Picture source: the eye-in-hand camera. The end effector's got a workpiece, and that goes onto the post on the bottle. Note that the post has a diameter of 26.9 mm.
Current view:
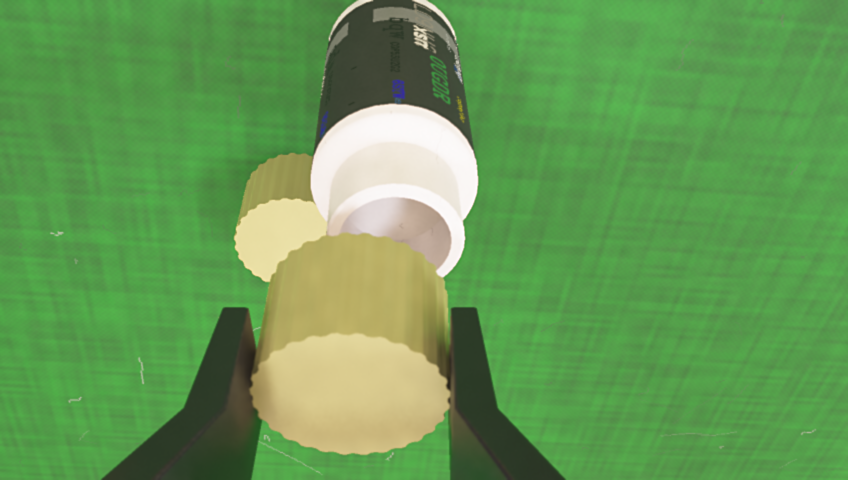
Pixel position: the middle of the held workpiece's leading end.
[358, 298]
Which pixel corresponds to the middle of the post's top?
[395, 242]
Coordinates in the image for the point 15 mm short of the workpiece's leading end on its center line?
[353, 361]
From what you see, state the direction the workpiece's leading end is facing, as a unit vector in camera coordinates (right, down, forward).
[0.00, -0.68, 0.73]
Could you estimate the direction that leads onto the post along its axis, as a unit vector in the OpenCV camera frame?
[-0.03, -0.63, 0.78]
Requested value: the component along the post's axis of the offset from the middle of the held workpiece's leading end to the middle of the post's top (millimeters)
11.5
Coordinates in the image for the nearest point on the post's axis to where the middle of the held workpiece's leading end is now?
[395, 282]
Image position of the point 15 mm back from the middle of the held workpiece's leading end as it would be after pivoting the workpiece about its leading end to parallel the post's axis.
[355, 357]
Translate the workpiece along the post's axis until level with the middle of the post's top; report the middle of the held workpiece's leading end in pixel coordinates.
[359, 258]
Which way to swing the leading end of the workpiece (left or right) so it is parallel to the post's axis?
left
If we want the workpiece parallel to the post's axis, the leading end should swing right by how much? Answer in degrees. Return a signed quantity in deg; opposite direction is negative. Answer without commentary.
-1.7
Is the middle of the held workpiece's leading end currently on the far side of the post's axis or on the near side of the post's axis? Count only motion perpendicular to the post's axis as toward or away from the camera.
far side
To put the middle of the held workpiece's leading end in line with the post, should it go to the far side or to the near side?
near side
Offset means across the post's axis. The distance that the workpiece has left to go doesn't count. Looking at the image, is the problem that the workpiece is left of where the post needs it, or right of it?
It's left of it.
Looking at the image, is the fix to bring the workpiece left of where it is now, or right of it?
The fix is to bring it right.
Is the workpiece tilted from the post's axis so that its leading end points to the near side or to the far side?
near side
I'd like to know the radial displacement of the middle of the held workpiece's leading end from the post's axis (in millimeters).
8.0
